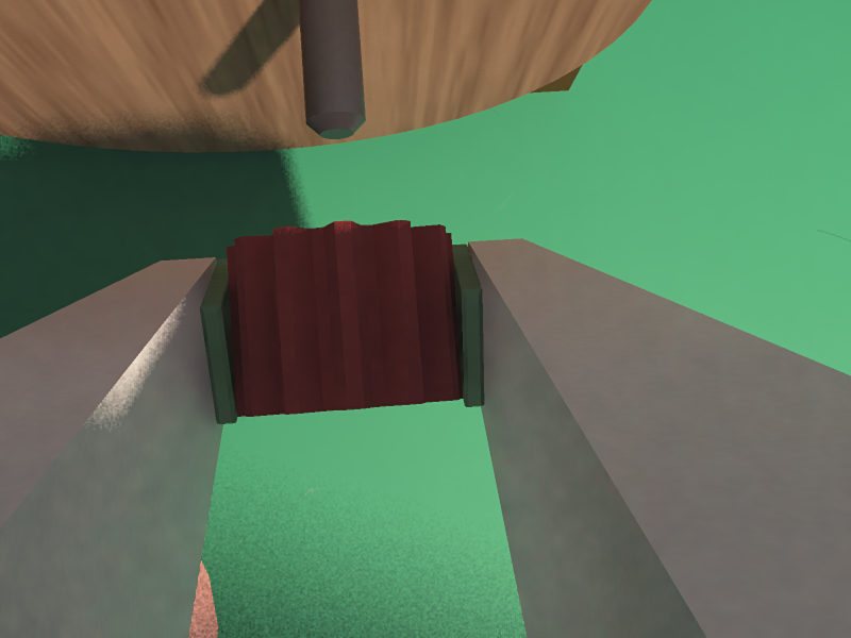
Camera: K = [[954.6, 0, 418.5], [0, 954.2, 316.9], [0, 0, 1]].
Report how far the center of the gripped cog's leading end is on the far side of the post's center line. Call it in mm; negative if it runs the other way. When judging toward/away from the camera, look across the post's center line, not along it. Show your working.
Leading end at (340, 240), post at (336, 134)
Gap along the axis ≈ 13.8 mm
Pushed straight on, it lands at (333, 133)
Its miss has a component of 1.4 px nearer to the camera
Scale that way ≈ 2.43 px/mm
Offset = 1.4 / 2.43 = 0.6 mm
Answer: -0.6
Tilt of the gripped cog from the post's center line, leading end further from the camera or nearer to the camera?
nearer
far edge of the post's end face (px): (337, 139)
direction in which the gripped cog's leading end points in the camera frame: [-0.08, -0.99, 0.07]
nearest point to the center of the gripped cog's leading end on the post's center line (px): (343, 241)
